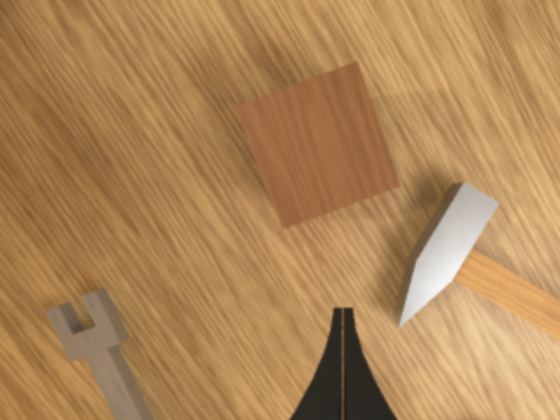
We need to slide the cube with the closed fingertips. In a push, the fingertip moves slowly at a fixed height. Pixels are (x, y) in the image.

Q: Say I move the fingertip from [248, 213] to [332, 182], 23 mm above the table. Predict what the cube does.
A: It slides, and turns counterclockwise by about 30° (seen from above).
